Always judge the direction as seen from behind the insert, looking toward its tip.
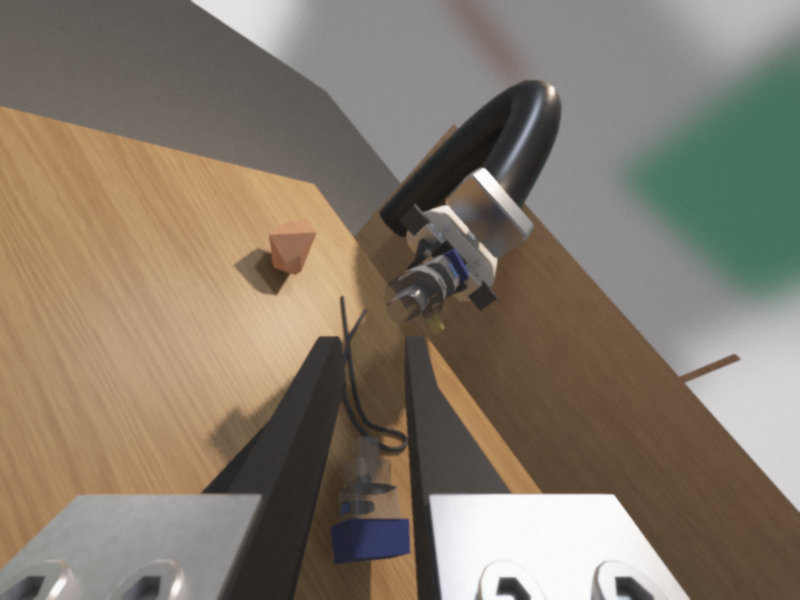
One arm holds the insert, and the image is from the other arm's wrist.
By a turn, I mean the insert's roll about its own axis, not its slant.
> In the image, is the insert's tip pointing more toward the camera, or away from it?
Toward

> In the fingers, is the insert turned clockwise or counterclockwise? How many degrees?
Counterclockwise, 13°
